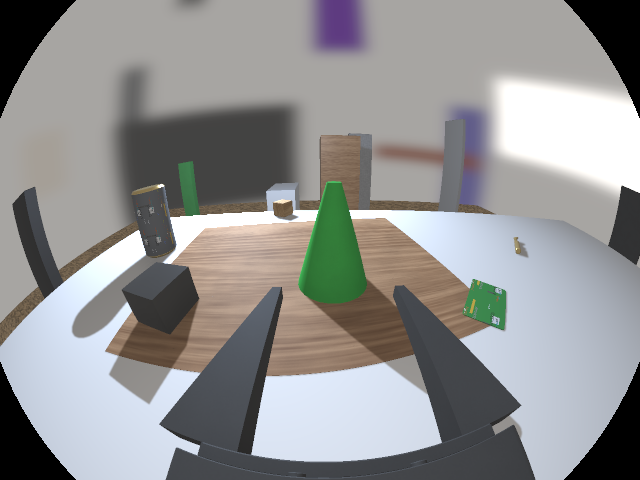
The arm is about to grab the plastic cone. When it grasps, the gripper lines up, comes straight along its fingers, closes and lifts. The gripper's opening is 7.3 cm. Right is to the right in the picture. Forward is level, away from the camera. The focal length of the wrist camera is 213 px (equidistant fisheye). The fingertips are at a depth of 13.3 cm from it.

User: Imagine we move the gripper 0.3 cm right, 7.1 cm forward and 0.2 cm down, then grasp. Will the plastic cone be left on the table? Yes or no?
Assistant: Yes

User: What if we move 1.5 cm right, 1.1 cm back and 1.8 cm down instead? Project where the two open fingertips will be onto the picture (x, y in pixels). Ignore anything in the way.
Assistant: (305, 323) and (413, 318)

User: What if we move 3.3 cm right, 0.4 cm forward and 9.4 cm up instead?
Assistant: (335, 133) and (458, 146)
